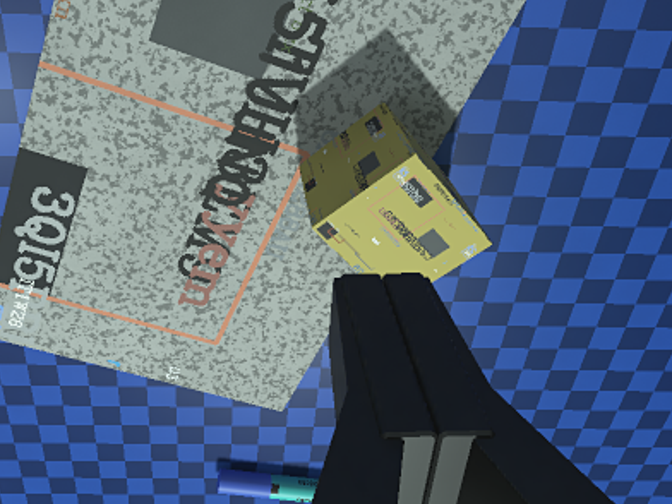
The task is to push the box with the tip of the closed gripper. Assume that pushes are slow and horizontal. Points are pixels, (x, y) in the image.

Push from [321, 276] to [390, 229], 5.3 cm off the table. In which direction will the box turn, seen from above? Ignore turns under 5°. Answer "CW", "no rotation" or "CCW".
no rotation
